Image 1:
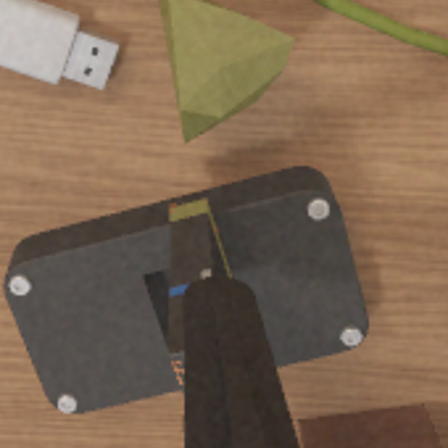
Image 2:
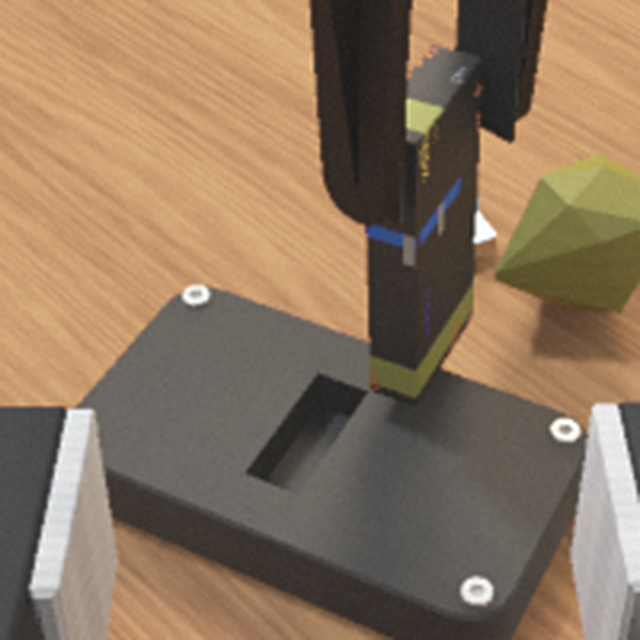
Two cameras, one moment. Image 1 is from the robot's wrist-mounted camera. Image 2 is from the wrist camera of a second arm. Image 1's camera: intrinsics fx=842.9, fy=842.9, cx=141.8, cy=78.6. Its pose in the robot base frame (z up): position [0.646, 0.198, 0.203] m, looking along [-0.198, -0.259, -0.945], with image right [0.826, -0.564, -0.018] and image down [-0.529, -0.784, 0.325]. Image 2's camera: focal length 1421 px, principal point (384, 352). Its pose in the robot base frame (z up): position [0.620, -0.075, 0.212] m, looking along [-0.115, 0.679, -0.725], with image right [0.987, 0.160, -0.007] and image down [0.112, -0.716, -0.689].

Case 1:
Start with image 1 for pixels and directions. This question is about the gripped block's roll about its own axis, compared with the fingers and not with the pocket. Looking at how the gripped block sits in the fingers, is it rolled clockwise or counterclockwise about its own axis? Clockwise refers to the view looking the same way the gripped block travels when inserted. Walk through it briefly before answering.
Across its leading end, its midline runs from (185, 247) to (220, 238)
Square in the fingers, that would run from (184, 242) to (221, 242)
So it's rolled about 16° counterclockwise
Final answer: Counterclockwise
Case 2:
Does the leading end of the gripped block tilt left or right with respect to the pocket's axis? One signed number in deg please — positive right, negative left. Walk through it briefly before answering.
Leading end at (202, 242)
10 mm back along its center line: (204, 264)
If it were straight, that would be at (204, 264)
The difference has a component of 0.7 px left
At about 4.27 px/mm, that's 0.7 / 4.27 = 0.2 mm
Its rear end leans asin(0.2 / 10) = 1° that way, so its leading end points right
Final answer: 1
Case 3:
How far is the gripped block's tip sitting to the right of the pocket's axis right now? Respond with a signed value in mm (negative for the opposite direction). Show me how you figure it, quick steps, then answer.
Leading end at (202, 242), pocket at (177, 314)
Gap along the axis ≈ 5.7 mm
Pushed straight in, it lands at (201, 231)
Its miss has a component of 29.6 px right
Scale that way ≈ 3.9 px/mm
Offset = 29.6 / 3.9 = 7.6 mm
Final answer: 7.6
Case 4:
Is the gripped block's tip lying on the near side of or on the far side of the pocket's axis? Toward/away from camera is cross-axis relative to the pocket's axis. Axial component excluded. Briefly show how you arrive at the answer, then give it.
Image 1: leading end at (202, 242), pocket at (177, 314)
Image 2: leading end at (422, 354), pocket at (308, 431)
Let g be the gap along the axis, d the offset away from image 1's camera, and s the offset to the right in image 1
s ≈ 7.6 mm
In image 1 it looks -16.6 mm out along the axis: 0.57 g + 0.82 d - 0.02 s = -16.6
In image 2 it looks 12.7 mm out along the axis: 0.65 g - 0.54 d - 0.53 s = 12.7
Solving: g = 5.8 mm, d = -24.1 mm
Final answer: Near side
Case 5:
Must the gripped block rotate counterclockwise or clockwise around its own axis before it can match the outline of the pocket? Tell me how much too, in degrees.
1° clockwise
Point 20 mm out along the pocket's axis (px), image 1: (179, 363)
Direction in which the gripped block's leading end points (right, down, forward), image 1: [0.03, -0.32, 0.95]
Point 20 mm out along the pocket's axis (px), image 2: (303, 356)
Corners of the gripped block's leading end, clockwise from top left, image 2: (429, 304), (472, 318), (415, 408), (370, 392)
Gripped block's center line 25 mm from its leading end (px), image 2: (423, 253)
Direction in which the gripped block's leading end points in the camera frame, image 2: [0.01, 0.70, 0.71]
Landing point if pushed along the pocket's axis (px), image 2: (422, 375)
